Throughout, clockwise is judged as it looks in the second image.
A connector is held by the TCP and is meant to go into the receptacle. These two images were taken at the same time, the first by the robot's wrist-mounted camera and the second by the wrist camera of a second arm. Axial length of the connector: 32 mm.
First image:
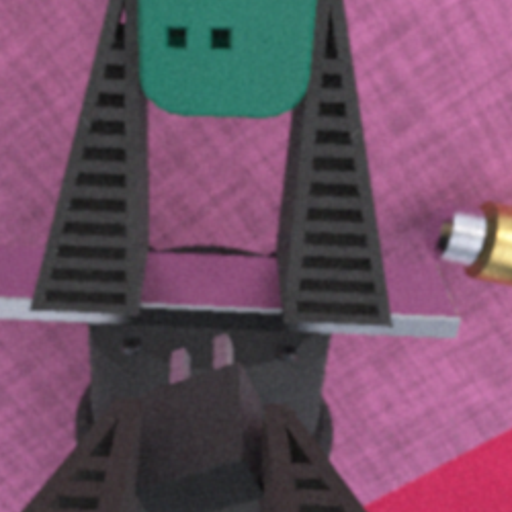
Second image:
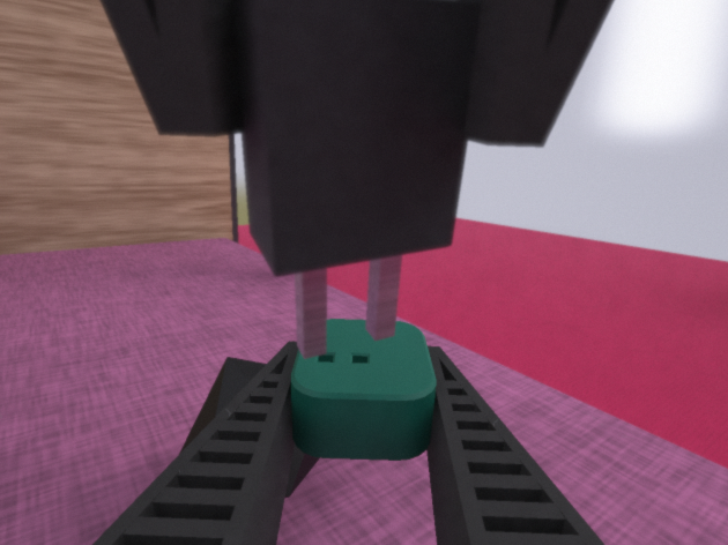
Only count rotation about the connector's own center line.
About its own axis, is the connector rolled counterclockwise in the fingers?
Yes
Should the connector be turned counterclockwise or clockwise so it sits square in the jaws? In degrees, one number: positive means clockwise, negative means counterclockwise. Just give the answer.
26
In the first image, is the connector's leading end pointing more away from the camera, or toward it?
Away
